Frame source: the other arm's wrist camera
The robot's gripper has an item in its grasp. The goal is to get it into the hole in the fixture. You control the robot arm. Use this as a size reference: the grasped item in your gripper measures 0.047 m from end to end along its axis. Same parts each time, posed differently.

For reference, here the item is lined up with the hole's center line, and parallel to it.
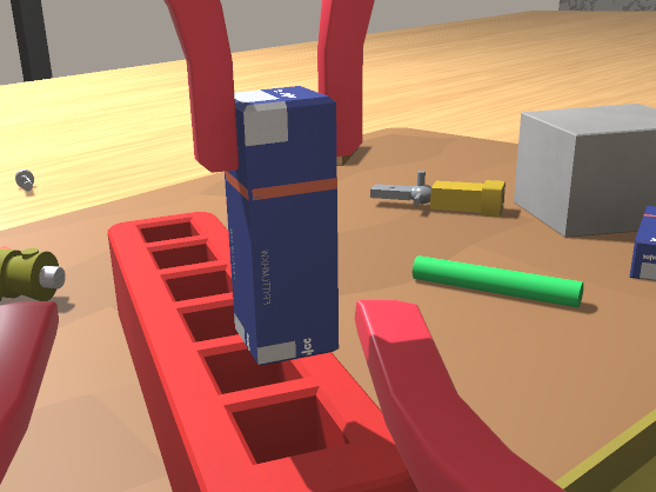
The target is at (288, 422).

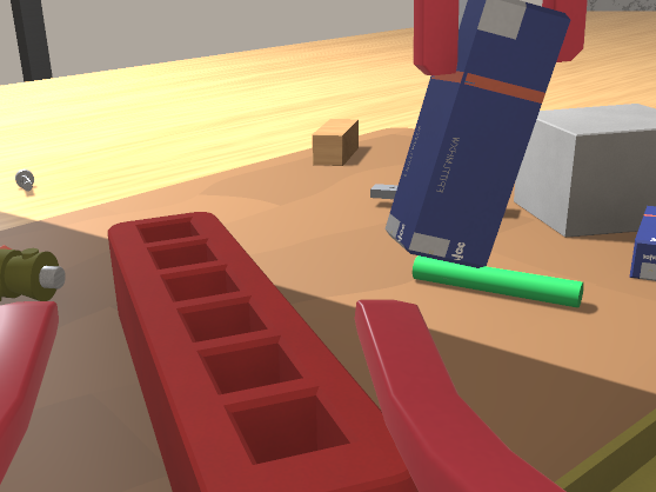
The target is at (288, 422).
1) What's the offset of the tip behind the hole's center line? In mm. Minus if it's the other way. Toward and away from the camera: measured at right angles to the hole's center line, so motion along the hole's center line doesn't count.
+14

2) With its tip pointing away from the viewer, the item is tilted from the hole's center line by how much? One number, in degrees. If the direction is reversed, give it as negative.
-9

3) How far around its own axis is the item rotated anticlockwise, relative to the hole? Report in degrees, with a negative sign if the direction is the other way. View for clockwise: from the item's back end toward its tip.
-11

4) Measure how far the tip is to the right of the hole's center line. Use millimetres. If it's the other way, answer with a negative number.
+28

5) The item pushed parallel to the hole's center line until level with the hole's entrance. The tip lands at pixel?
(426, 389)

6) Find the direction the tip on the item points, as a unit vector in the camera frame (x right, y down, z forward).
[-0.23, 0.93, 0.27]

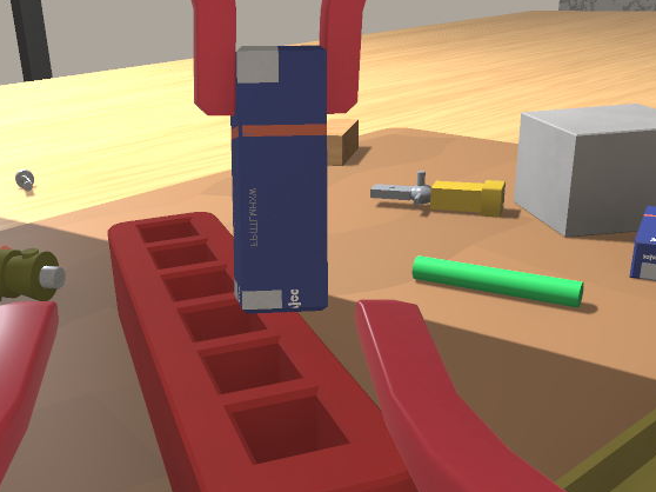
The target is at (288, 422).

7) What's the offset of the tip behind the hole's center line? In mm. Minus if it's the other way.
+2

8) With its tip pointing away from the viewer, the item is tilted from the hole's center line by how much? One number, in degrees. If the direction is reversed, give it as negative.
-14

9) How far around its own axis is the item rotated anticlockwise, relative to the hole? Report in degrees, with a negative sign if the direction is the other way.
-10

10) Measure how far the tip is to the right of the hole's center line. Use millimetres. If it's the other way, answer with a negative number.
-1

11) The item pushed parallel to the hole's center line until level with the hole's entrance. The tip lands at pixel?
(283, 417)

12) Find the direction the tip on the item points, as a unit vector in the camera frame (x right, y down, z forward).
[0.02, 0.99, 0.14]

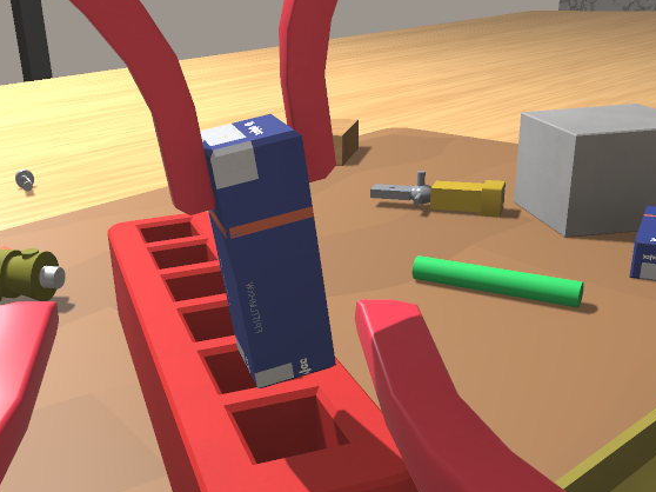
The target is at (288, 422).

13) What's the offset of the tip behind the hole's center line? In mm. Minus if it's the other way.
+2

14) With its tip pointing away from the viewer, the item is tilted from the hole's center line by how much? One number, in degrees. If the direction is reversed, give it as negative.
+4

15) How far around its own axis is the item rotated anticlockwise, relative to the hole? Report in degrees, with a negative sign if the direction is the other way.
-2

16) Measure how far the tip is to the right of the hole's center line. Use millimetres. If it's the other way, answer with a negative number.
0

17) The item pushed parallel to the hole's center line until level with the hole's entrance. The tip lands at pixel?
(287, 415)

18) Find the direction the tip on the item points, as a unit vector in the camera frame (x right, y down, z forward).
[0.18, 0.88, 0.43]

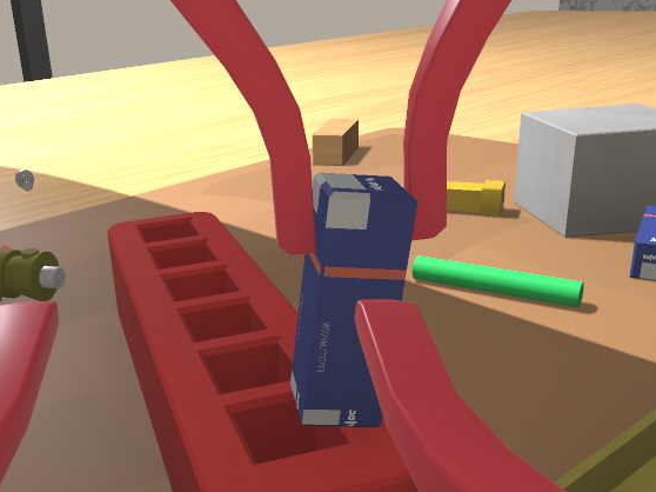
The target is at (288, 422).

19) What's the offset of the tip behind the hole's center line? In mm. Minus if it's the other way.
+3

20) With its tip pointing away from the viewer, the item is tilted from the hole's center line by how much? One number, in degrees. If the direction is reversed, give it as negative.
-2

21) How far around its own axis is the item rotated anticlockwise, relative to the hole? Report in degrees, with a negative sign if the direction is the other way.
-11

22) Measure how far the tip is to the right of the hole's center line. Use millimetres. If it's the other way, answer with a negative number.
+9

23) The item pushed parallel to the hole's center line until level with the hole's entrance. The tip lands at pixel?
(333, 412)

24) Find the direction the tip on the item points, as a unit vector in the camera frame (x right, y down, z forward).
[-0.07, 0.93, 0.36]

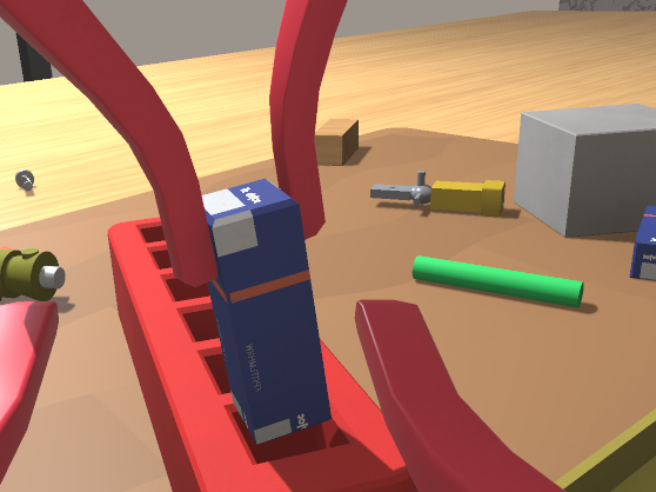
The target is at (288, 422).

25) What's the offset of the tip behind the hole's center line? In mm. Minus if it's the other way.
+1

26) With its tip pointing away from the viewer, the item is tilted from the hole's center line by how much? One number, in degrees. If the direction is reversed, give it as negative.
+3

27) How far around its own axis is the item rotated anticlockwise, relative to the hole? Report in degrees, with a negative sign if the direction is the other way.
+1

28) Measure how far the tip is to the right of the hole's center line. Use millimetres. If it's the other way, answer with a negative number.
-1

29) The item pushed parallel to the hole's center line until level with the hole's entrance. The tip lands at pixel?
(281, 418)

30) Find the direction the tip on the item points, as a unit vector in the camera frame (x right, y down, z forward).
[0.17, 0.89, 0.42]

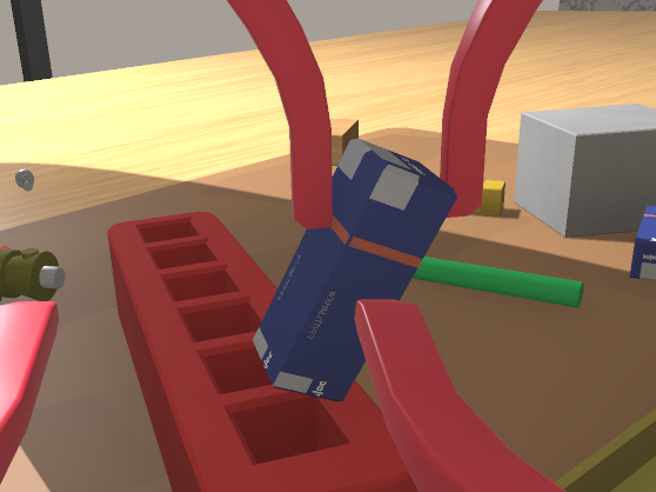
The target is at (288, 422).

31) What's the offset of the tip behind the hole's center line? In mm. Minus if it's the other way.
+3

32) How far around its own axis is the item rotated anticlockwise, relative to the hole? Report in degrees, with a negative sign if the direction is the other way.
-1

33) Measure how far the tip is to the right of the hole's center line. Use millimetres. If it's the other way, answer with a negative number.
+2

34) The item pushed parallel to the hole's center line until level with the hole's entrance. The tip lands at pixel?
(296, 413)

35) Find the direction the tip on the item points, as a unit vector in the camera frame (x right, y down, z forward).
[-0.39, 0.85, 0.36]
